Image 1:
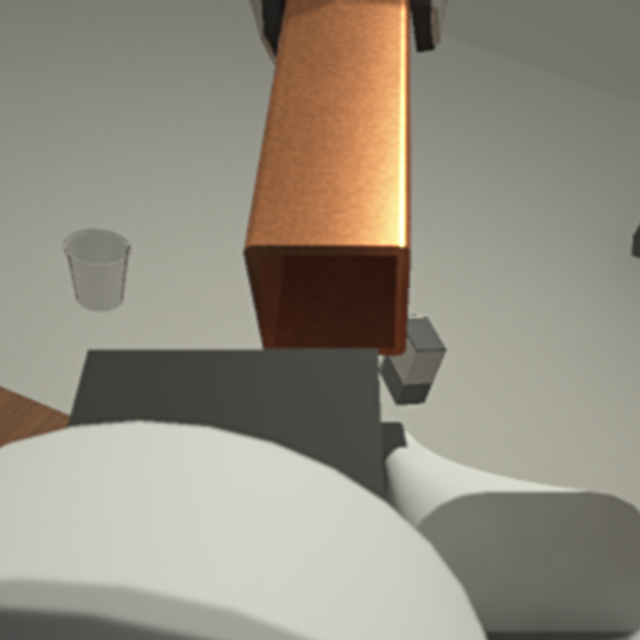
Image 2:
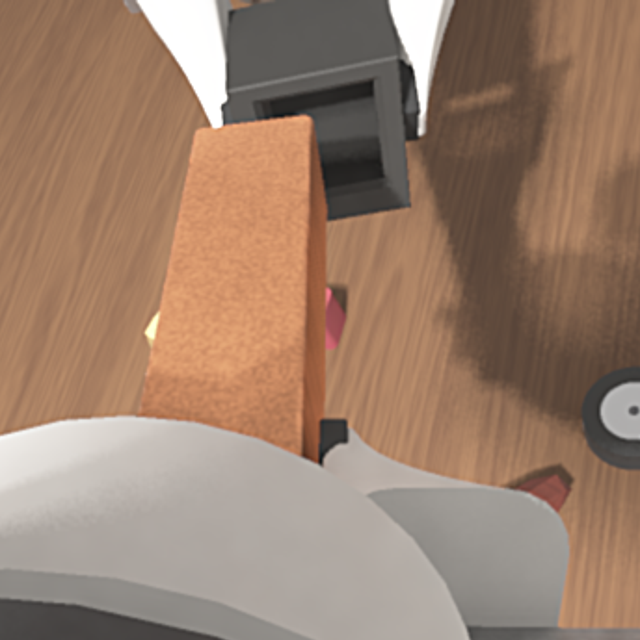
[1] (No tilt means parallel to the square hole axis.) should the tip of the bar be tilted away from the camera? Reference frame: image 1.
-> no

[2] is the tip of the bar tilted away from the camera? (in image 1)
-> yes

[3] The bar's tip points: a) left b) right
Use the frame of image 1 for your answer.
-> a

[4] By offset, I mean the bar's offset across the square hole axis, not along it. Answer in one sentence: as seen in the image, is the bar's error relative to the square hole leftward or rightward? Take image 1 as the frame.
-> Its error is rightward.

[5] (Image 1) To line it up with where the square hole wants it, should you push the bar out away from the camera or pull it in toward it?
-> Push out
